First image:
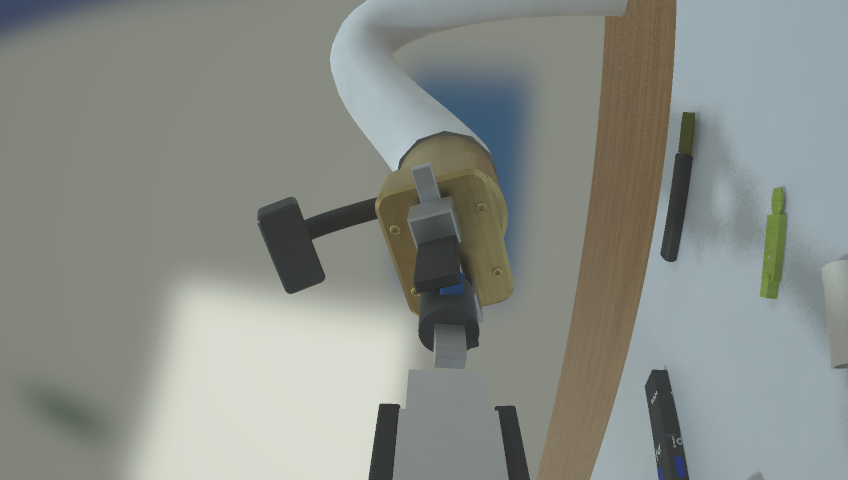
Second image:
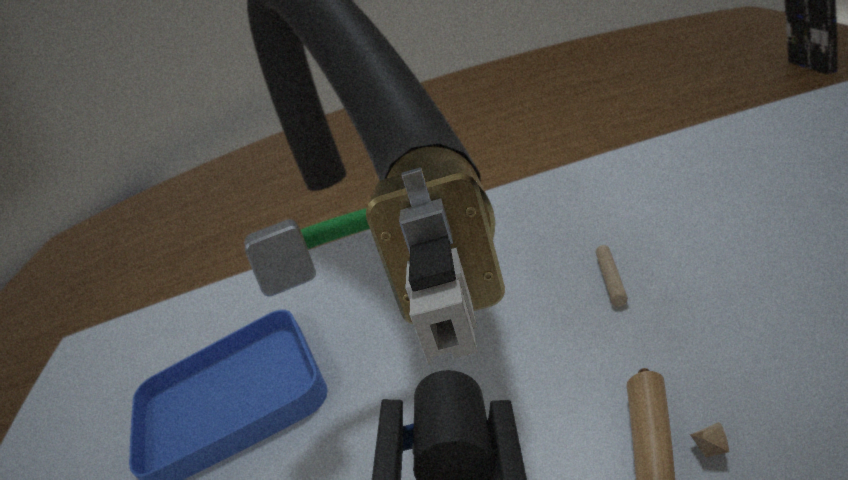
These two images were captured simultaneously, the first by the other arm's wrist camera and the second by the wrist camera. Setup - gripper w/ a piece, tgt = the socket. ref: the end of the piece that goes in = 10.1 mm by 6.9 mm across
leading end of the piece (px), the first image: (450, 360)
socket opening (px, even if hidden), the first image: (445, 394)
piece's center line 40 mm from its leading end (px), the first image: (447, 300)
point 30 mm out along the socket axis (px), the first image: (444, 338)
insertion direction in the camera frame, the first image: [-0.01, 0.37, -0.93]
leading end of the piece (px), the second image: (445, 366)
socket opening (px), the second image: (444, 334)
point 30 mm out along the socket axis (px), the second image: (449, 389)
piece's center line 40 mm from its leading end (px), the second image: (453, 458)
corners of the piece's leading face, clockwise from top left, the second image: (430, 357), (450, 351), (460, 374), (441, 380)
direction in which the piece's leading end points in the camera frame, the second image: [-0.02, -0.36, 0.93]
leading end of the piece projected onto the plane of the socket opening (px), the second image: (443, 339)
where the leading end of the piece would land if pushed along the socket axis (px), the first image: (451, 392)

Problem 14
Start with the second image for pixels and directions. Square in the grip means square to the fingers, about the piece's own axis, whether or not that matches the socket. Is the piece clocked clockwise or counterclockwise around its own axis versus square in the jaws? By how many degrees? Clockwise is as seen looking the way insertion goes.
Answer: counterclockwise, 21°

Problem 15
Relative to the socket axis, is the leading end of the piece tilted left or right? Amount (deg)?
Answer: 0°

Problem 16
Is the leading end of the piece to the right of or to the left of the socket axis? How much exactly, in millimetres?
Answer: 0 mm

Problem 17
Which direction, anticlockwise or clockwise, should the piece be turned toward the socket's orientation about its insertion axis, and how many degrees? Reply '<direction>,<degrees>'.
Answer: clockwise,4

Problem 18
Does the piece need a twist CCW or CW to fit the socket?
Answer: It needs a 4° twist CW.

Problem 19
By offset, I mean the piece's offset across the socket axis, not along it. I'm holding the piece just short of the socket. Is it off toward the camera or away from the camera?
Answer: It's off away from the camera.

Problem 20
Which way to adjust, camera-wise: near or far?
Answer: Near.

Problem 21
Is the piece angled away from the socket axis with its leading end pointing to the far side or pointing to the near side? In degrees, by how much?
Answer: 0°

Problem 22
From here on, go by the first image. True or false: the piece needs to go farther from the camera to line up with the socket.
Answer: True

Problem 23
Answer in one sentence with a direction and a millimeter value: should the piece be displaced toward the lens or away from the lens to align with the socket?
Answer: It should be displaced 1 mm away from the lens.
